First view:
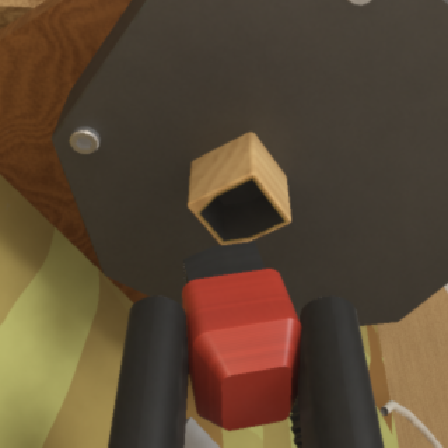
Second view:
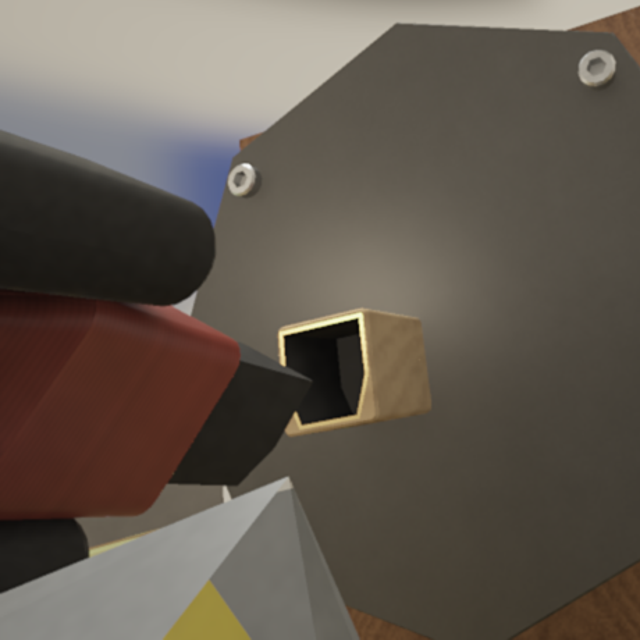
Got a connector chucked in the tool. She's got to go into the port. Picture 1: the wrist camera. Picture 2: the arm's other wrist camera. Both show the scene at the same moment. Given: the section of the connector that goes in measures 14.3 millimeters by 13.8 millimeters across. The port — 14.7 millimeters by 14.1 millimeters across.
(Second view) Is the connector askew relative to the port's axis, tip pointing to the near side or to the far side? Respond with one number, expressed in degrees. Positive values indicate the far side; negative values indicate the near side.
-2
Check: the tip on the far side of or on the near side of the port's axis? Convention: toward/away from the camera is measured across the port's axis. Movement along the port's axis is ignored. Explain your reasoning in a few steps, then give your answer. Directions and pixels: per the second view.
The second view: tip at (247, 414), port at (324, 372)
The first view: tip at (219, 272), port at (240, 214)
Let g be the gap along the axis, d the offset away from the second view's camera, and s the offset downward in the second view
s ≈ 5.1 mm
In the second view it looks 8.3 mm out along the axis: 0.65 g + 0.76 d - 0.03 s = 8.3
In the first view it looks 11.6 mm out along the axis: 0.67 g - 0.68 d + 0.29 s = 11.6
Solving: g = 14.1 mm, d = -1.0 mm
So: Near side
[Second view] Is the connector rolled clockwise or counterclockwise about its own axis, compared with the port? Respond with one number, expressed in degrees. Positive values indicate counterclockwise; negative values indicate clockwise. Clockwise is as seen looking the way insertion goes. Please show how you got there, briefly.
Across its tip, its midline runs from (214, 469) to (278, 362)
Matched to the port, that would run from (239, 473) to (255, 359)
So it's rolled about 32° clockwise
So: -32
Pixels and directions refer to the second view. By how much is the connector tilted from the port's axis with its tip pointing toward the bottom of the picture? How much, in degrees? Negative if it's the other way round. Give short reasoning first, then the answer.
Tip at (247, 414)
20 mm back along its center line: (54, 379)
If it were straight, that would be at (46, 433)
The difference has a component of 54.1 px toward the top of the picture
At about 11.52 px/mm, that's 54.1 / 11.52 = 4.7 mm
Its back end leans asin(4.7 / 20) = 14° that way, so its tip points toward the bottom of the picture
So: 14
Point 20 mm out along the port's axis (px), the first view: (241, 284)
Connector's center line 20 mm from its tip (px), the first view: (241, 346)
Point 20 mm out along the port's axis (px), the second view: (198, 373)
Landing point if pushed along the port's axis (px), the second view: (329, 406)
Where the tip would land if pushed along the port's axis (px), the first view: (220, 224)
